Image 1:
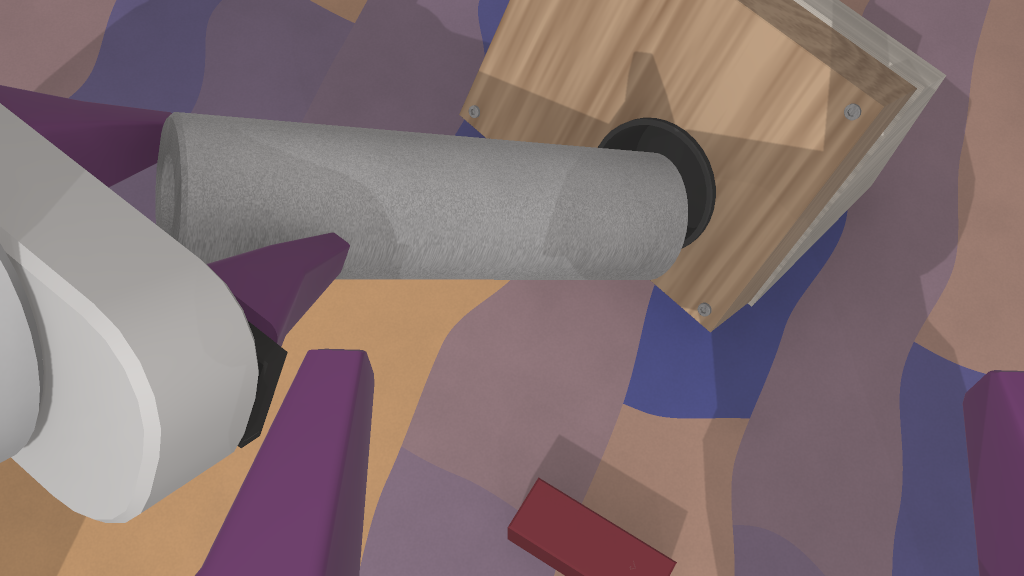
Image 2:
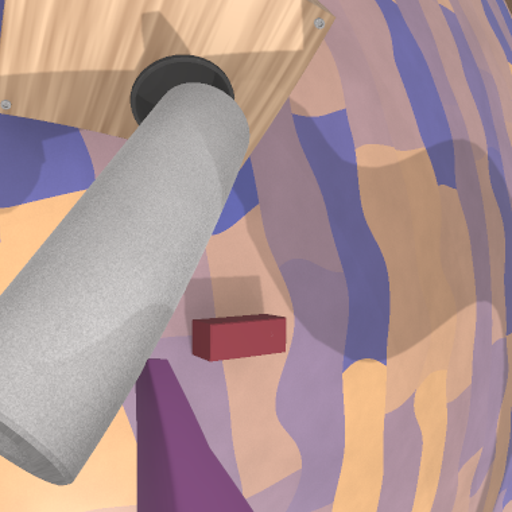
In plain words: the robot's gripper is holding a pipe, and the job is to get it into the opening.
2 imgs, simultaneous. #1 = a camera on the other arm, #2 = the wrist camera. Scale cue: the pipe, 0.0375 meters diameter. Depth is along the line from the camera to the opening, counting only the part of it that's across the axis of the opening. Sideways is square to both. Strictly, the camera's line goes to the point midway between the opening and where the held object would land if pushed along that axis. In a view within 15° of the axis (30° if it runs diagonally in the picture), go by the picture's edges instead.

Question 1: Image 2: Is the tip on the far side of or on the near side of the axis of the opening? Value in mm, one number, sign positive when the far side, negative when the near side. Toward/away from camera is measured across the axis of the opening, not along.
+6.3

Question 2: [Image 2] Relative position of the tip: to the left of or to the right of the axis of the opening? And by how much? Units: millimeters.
Right, 4.0 mm

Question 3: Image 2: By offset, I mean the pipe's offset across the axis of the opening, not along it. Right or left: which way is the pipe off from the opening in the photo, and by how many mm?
Right, 4.0 mm
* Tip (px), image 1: (647, 216)
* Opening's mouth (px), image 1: (648, 188)
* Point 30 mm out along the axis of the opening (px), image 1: (595, 213)
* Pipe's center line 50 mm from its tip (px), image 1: (496, 210)
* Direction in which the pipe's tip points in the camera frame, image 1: [0.87, 0.00, 0.49]
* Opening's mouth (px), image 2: (183, 104)
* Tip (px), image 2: (202, 128)
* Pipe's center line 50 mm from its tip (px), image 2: (158, 201)
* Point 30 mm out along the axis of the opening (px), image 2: (199, 154)
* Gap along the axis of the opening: 9.1 mm
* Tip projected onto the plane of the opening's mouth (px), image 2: (197, 114)
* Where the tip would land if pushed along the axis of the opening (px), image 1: (661, 209)
